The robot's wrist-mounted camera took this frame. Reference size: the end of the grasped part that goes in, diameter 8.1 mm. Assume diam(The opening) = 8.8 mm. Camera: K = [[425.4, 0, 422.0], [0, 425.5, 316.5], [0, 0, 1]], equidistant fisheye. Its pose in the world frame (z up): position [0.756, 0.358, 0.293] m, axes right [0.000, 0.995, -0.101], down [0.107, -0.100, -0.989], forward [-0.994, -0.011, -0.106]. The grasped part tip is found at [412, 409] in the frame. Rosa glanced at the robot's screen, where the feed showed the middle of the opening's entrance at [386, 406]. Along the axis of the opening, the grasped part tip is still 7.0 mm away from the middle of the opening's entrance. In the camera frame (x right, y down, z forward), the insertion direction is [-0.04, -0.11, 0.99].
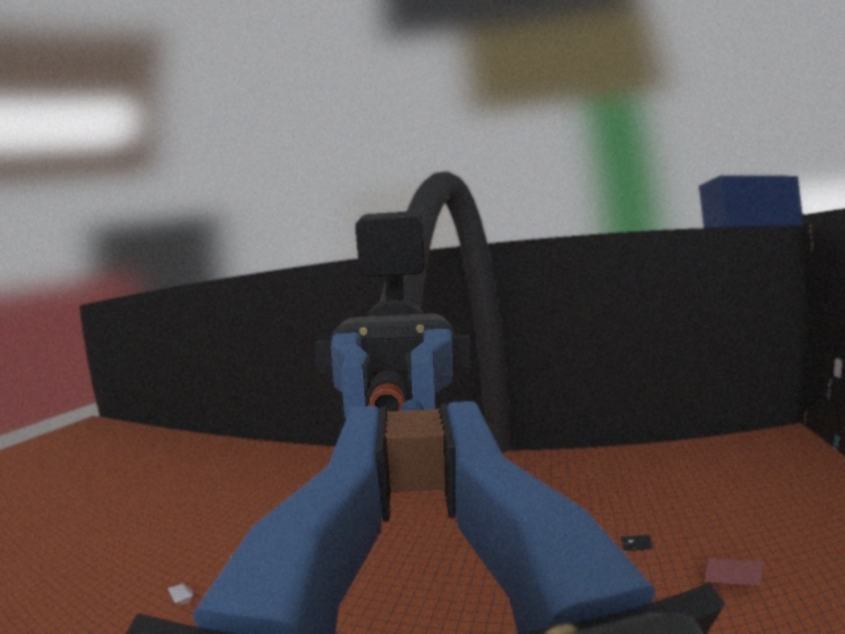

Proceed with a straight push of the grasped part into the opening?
Not yet. Move the grasped part 9 mm left and 1 mm away from the camera. Then push it straight in.

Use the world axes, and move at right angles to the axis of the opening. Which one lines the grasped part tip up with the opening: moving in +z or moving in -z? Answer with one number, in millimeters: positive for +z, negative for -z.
0

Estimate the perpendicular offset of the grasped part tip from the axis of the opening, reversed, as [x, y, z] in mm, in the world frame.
[0.4, -9.4, 0.1]

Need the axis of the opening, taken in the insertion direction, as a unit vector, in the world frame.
[-1.00, -0.04, 0.00]
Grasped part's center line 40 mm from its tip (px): [415, 456]
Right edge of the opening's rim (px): [398, 406]
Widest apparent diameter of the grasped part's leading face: 21 px
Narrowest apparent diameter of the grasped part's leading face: 20 px
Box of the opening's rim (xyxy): [375, 394, 398, 417]
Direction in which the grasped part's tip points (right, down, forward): [-0.05, -0.11, 0.99]
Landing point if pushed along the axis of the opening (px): [411, 403]
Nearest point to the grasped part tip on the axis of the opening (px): [386, 412]
